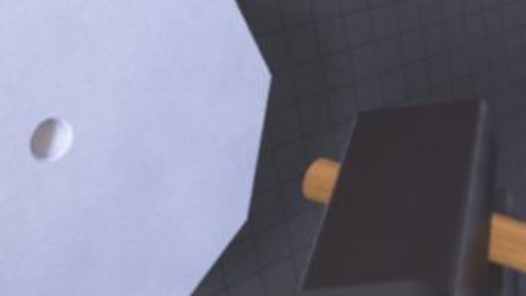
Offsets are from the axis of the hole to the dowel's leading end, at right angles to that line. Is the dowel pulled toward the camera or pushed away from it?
pulled
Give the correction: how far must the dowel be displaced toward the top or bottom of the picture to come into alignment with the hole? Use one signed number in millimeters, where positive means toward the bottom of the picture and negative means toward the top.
+3.9 mm
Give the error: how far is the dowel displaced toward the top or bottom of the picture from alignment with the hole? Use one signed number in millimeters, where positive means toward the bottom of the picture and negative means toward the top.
-3.9 mm
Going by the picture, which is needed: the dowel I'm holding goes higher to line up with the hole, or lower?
lower
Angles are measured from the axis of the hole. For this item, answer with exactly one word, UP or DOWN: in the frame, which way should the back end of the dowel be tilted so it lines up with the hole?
UP
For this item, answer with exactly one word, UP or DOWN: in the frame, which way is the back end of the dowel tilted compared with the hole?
DOWN
